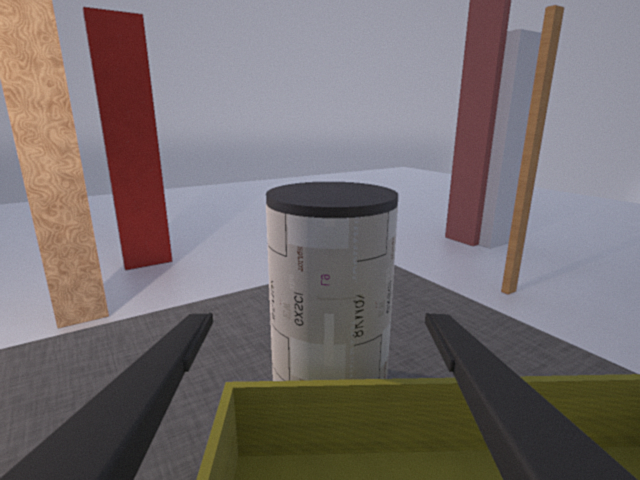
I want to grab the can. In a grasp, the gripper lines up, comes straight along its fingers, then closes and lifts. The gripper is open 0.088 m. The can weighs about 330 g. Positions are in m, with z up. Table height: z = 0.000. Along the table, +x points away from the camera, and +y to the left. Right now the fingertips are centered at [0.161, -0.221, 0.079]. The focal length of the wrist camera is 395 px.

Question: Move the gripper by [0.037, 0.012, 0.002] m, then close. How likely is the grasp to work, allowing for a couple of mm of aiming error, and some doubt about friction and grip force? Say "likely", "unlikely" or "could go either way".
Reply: unlikely
